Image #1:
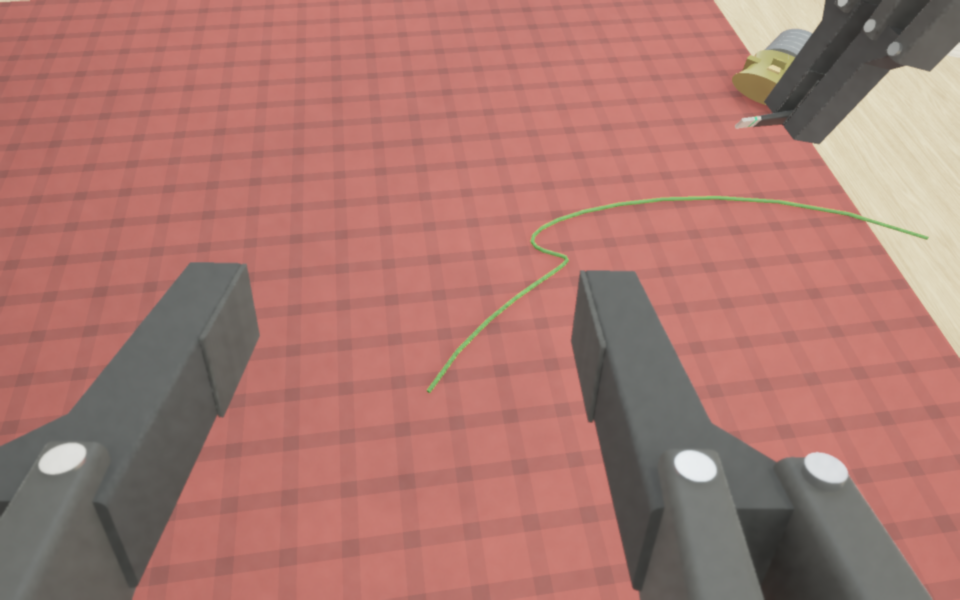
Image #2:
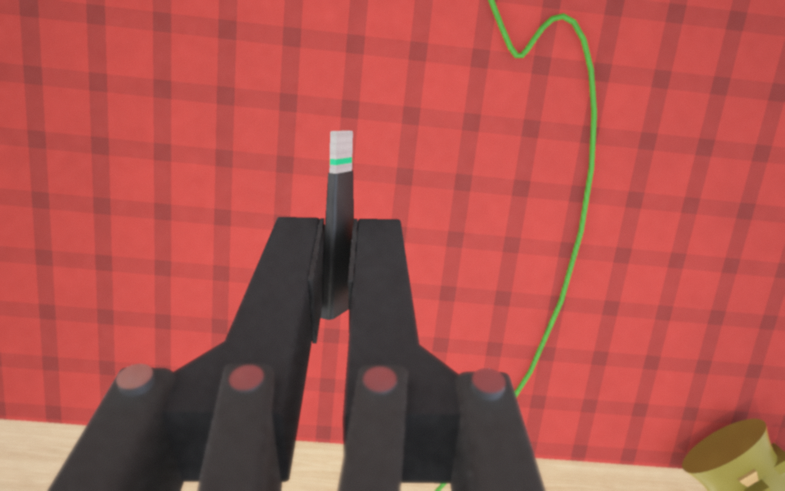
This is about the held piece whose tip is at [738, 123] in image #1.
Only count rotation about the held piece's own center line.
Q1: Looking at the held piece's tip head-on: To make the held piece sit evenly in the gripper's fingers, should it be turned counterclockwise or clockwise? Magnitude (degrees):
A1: counterclockwise, 26 degrees

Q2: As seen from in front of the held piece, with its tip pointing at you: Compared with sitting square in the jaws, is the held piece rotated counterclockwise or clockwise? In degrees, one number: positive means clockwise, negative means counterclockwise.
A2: 26
